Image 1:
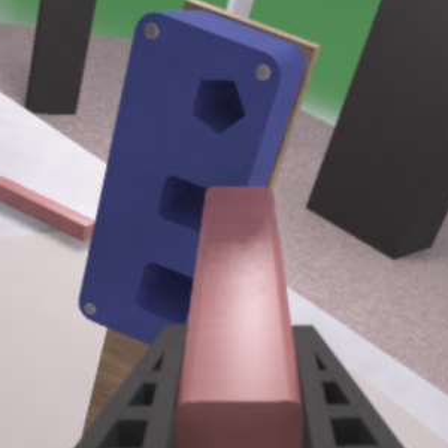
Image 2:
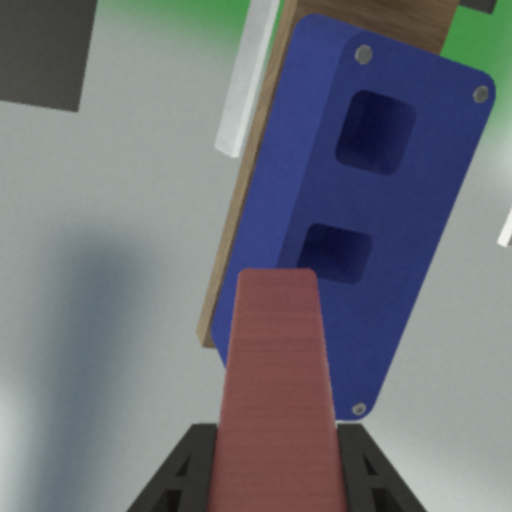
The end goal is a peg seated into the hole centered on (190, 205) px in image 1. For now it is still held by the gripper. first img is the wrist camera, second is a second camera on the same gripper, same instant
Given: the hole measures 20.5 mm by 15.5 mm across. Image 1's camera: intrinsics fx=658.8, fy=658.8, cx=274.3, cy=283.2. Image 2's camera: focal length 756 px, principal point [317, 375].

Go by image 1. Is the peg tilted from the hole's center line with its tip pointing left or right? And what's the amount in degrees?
15 deg left
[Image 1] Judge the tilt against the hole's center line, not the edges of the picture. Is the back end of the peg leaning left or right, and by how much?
Right, 15°
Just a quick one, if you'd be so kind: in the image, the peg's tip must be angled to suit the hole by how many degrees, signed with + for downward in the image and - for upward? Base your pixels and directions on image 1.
+4°
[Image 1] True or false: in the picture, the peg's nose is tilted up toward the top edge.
True
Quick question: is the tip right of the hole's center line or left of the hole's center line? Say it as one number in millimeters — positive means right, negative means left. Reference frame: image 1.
21
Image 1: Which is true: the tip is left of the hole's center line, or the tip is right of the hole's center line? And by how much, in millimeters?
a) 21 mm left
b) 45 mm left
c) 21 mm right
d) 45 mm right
c
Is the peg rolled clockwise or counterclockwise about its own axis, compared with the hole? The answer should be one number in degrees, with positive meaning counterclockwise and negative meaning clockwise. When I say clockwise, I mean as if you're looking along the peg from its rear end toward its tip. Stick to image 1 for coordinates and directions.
16
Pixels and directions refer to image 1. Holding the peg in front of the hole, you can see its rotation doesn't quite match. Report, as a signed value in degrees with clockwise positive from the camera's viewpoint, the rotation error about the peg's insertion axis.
-16 degrees
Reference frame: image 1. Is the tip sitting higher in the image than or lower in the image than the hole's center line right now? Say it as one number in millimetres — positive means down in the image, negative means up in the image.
-4
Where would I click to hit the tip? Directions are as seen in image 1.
[239, 210]
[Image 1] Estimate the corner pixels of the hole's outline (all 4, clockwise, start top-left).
[166, 172], [225, 195], [213, 238], [156, 215]
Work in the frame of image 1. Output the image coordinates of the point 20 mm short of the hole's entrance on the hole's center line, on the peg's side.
[168, 224]
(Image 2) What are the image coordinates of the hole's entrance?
[335, 254]
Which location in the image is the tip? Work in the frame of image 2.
[277, 296]
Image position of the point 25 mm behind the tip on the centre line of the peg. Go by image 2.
[277, 335]
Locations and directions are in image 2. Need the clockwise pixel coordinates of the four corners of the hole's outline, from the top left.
[310, 221], [376, 236], [358, 286], [293, 273]
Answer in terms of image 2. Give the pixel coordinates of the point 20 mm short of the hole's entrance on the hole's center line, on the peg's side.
[360, 282]
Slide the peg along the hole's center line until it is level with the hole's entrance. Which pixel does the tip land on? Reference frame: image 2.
[264, 275]
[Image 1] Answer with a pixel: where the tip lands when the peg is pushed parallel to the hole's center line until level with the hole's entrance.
[251, 198]
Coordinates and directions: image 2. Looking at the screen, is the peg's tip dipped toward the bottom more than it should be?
Yes
